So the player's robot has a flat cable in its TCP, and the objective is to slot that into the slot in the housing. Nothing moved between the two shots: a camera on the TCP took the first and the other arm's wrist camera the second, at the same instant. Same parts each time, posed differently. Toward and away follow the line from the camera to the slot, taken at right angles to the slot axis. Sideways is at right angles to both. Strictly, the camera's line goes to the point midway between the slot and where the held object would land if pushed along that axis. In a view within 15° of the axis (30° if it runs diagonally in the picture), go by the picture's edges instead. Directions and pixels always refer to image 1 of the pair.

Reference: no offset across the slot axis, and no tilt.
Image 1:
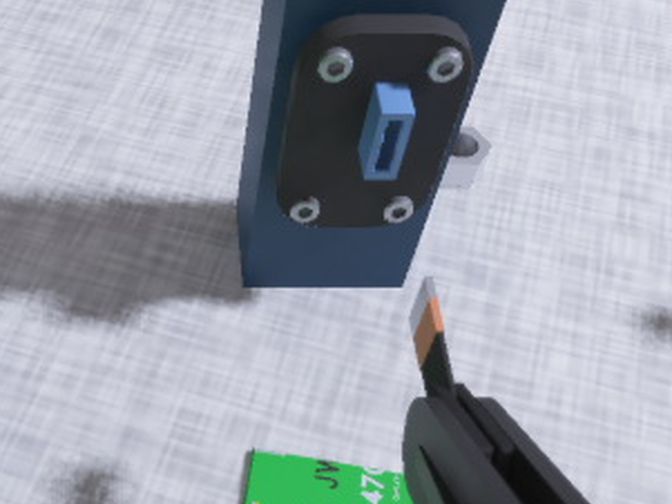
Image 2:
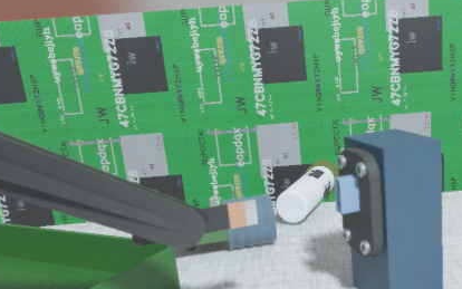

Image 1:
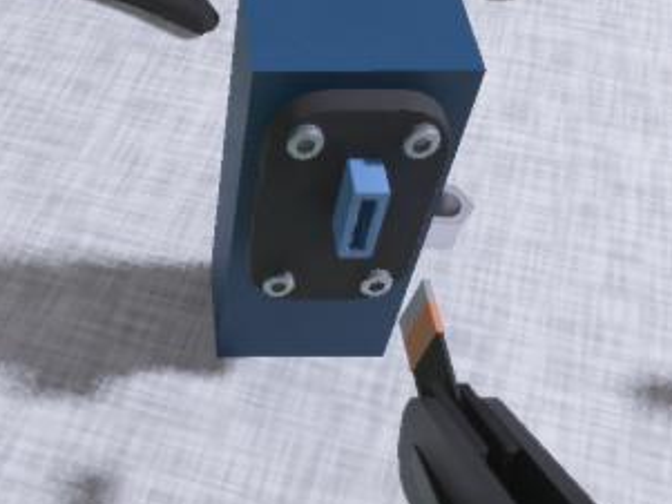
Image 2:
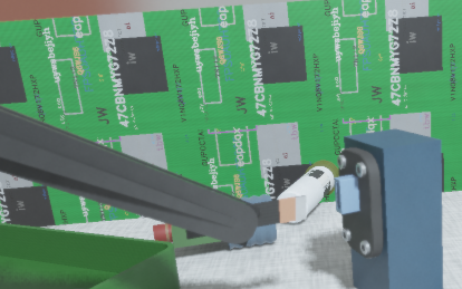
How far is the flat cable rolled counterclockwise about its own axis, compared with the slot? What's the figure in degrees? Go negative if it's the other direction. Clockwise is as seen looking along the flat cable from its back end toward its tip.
-8.8
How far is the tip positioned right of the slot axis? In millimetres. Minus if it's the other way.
5
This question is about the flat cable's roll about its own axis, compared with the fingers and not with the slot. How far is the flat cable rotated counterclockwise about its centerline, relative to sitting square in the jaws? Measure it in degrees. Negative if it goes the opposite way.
-8.8
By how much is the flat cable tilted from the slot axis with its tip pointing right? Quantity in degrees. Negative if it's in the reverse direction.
-1.3
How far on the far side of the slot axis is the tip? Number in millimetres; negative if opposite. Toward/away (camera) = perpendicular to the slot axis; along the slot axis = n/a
2
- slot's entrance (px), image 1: (363, 226)
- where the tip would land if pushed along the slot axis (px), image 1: (397, 226)

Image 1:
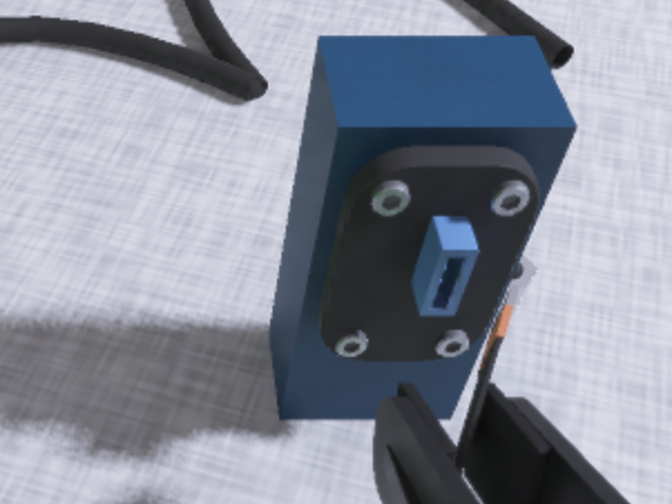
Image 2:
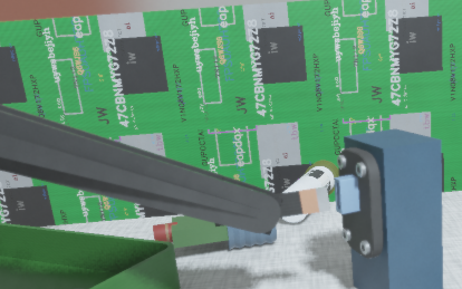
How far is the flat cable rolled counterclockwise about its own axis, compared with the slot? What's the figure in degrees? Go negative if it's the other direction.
0.0
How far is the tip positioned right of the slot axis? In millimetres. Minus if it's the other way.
7
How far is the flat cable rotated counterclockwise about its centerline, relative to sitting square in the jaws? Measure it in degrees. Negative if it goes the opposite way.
1.1
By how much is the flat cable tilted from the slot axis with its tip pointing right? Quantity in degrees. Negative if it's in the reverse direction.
23.3
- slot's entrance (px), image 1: (448, 284)
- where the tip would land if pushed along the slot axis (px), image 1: (495, 275)

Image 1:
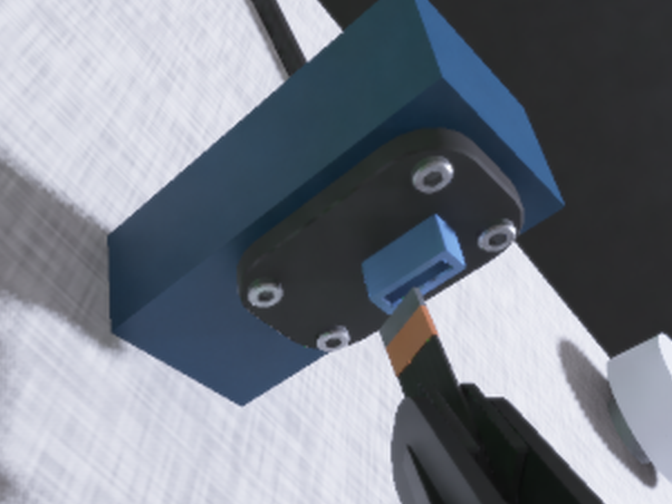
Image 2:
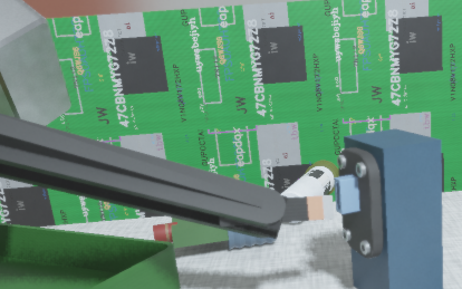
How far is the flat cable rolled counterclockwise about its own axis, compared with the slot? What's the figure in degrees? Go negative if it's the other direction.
19.7
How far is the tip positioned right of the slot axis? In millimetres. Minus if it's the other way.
-3
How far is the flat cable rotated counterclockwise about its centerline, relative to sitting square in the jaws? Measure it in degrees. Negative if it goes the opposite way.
-22.2
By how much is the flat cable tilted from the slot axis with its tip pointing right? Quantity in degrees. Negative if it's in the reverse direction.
-5.0
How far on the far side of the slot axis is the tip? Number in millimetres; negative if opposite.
2
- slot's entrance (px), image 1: (416, 283)
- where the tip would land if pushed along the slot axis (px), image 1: (395, 297)
